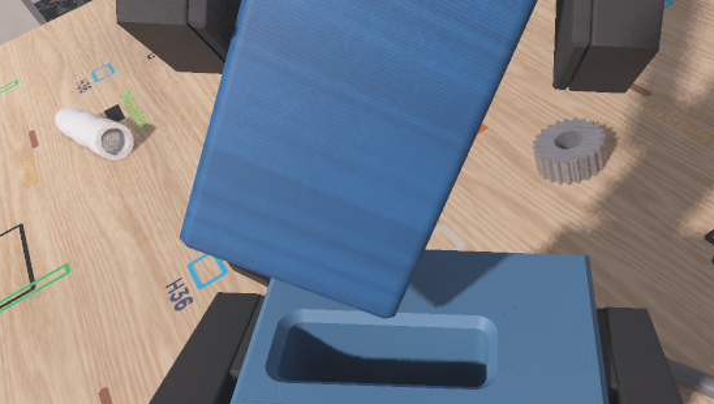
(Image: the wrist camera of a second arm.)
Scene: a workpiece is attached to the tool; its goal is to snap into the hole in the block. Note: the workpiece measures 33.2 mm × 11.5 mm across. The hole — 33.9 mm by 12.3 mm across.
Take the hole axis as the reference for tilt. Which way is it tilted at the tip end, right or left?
left
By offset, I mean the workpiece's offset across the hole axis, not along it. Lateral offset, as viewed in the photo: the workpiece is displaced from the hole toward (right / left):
Left
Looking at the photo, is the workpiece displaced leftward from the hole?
Yes
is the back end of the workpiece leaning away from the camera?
yes
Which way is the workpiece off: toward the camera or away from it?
Away from the camera, 9.3 mm.
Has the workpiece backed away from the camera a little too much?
Yes
